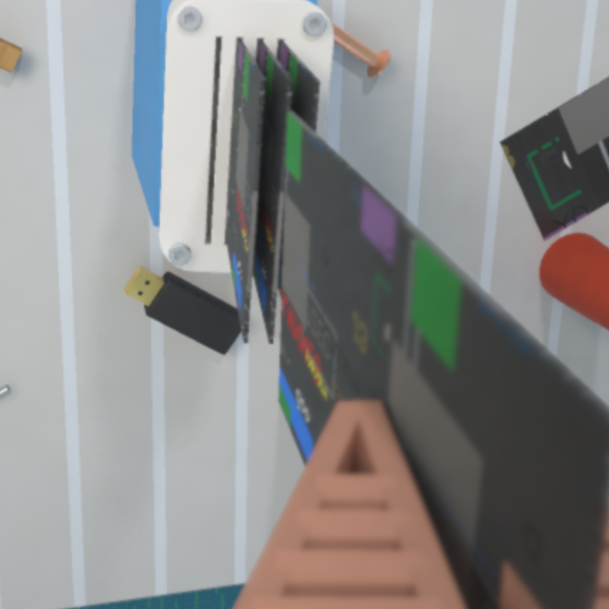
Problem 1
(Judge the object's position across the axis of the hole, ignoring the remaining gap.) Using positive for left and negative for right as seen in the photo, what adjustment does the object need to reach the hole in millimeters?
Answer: +7.9 mm
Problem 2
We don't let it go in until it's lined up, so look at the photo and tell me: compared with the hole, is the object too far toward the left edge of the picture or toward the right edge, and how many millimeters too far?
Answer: Toward the right edge, 7.9 mm
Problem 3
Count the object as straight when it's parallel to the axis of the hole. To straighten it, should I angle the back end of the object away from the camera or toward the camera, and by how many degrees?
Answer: Toward the camera, 2 degrees
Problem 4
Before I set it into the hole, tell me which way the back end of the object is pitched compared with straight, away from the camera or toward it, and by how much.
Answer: Away from the camera by 2°
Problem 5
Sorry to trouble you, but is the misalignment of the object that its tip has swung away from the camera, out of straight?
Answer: No
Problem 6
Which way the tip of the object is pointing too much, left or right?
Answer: It points too much to the left.
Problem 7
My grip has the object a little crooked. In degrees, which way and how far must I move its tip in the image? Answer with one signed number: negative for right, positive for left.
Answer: -6°
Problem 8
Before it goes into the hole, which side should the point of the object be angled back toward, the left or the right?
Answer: It should be angled back toward the right.
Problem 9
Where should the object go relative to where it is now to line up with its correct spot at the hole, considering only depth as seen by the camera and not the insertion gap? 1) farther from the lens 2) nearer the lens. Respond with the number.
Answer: 2
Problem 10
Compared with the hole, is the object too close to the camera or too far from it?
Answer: Too far
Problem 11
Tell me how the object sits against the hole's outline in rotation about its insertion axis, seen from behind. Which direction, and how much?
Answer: Counterclockwise, 2 degrees
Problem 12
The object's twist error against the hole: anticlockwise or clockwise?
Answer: The twist error is anticlockwise.
